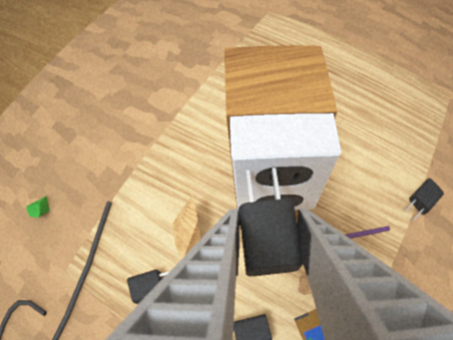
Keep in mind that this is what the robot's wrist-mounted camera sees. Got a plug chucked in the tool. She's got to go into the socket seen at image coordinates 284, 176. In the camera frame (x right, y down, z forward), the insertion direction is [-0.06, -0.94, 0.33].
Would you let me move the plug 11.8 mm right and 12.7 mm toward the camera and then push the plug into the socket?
Not yet. That move goes the wrong way. Swing the plug's back end 3° left, pivoting on its tip. Move the plug 11.8 mm right and 12.7 mm away from the camera. Then guide it straight in.
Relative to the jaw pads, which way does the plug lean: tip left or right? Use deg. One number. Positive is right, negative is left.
-6
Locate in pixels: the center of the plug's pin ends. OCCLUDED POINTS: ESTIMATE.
(260,171)
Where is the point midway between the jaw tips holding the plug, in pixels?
(268,227)
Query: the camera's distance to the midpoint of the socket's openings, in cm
18.2 cm
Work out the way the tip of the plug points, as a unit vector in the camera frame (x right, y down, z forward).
[-0.11, -0.94, 0.32]
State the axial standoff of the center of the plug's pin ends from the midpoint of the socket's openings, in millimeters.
1.9 mm
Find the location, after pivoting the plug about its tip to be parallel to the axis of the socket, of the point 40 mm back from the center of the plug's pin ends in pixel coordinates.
(266,250)
